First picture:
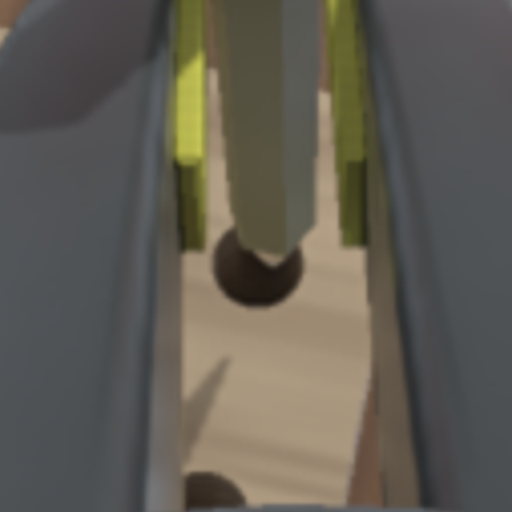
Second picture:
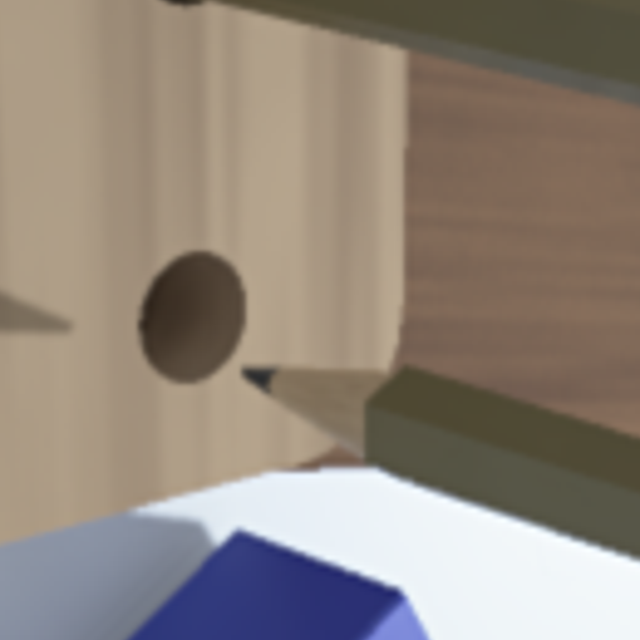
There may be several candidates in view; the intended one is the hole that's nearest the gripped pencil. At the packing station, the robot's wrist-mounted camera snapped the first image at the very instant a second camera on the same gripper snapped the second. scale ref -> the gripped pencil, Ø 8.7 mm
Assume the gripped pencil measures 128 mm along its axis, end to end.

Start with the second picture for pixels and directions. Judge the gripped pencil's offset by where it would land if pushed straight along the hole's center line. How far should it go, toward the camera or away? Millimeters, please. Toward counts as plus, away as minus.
-0.7 mm

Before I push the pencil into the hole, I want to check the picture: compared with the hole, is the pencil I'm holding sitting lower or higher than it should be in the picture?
lower
